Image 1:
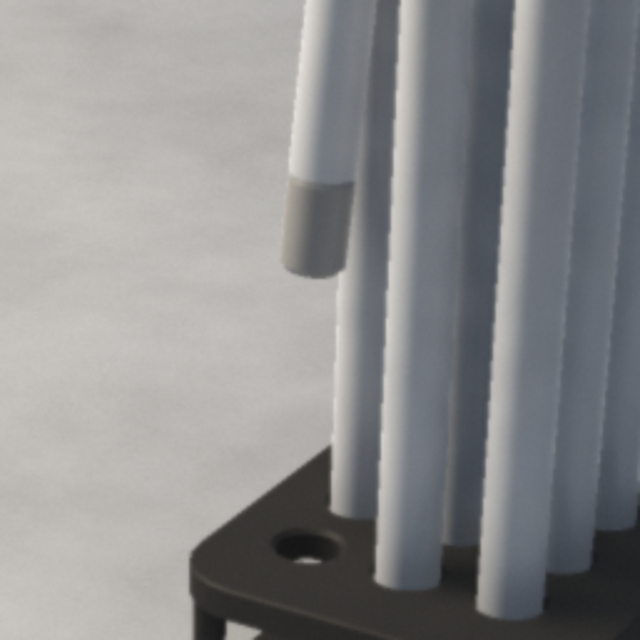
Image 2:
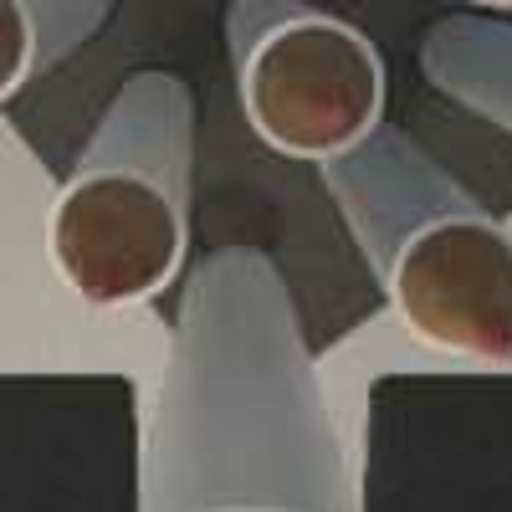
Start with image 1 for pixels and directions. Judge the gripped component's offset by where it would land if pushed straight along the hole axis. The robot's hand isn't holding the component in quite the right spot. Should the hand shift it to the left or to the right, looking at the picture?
It should shift it to the right.
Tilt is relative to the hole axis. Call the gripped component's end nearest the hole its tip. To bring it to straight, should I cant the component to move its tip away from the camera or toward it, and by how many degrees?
Tip away from the camera, 3°
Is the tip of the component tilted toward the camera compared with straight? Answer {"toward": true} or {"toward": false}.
{"toward": true}
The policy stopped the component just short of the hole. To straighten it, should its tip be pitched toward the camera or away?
Its tip should be pitched away from the camera.
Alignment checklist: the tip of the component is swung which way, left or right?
left
